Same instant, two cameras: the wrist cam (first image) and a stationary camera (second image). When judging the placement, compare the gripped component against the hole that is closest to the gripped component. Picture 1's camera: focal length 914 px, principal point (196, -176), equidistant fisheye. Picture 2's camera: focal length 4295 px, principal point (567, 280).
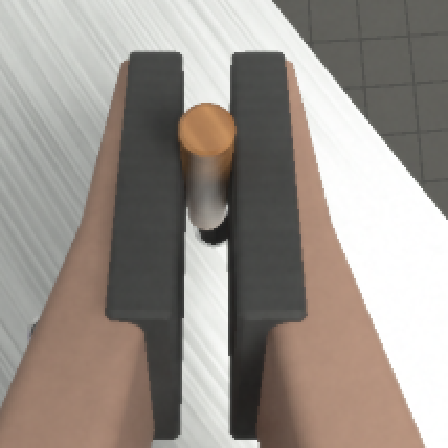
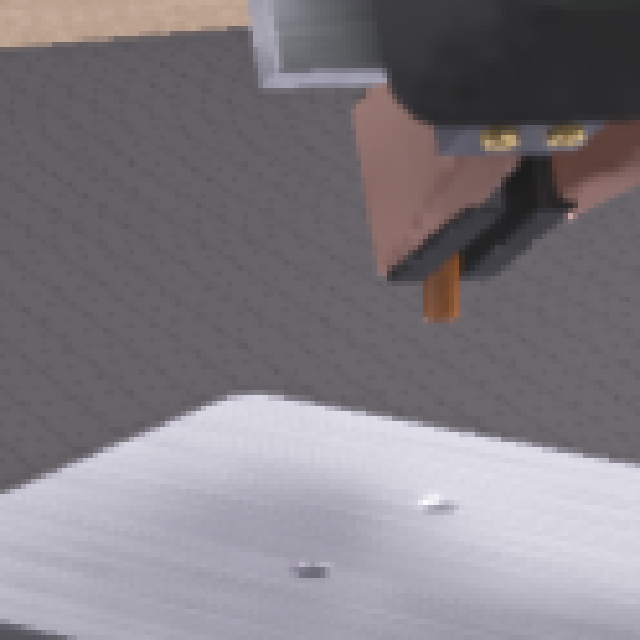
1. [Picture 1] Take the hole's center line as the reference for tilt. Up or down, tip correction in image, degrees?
Up 5°

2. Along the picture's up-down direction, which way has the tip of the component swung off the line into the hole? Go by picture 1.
Downward

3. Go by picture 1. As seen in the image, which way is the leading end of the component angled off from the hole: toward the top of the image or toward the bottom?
bottom

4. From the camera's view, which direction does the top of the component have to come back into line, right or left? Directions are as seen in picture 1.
Left

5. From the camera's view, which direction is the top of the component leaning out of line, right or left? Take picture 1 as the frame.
Right

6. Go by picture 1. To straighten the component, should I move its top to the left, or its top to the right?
Top to the left
